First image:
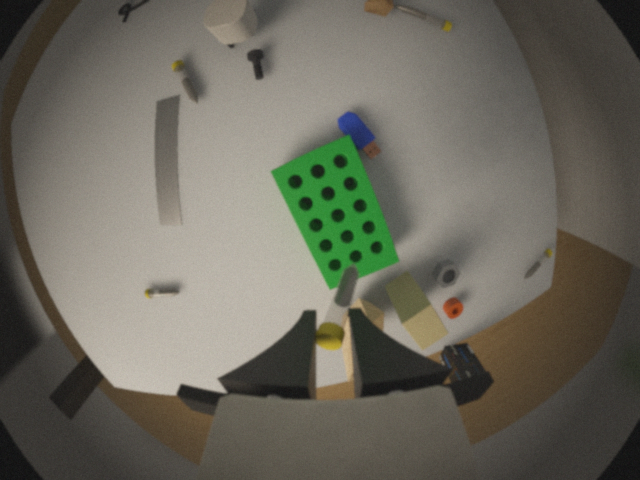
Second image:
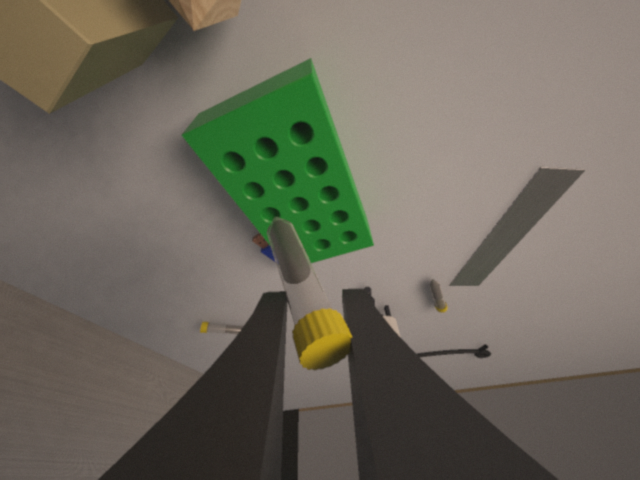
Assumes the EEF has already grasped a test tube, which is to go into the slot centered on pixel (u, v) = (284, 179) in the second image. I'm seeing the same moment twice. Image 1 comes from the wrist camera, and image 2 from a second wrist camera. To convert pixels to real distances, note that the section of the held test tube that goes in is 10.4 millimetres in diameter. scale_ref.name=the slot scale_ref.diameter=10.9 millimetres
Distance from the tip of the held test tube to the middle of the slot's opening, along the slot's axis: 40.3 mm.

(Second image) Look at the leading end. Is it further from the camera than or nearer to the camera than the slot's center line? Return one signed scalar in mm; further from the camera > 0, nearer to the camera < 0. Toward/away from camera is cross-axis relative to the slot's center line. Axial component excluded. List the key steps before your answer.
The second image: leading end at (276, 219), slot at (284, 179)
The first image: leading end at (353, 265), slot at (347, 236)
Let g be the gap along the axis, d the offset away from the second image's camera, and s the offset to the right in the second image
s ≈ -1.4 mm
In the second image it looks 16.4 mm out along the axis: 0.54 g + 0.84 d + 0.01 s = 16.4
In the first image it looks 18.7 mm out along the axis: 0.31 g - 0.84 d - 0.43 s = 18.7
Solving: g = 40.6 mm, d = -6.6 mm
So: -6.6

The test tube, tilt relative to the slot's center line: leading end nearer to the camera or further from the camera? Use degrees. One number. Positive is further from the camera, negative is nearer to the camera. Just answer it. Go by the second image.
14
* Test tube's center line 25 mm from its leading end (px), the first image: (345, 290)
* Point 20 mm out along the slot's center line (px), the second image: (281, 202)
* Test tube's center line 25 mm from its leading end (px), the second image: (290, 255)
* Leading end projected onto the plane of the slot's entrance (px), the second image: (282, 168)
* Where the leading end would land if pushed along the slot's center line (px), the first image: (347, 244)

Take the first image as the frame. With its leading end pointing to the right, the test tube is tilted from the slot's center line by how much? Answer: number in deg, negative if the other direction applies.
19

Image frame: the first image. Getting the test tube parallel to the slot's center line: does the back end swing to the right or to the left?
Right
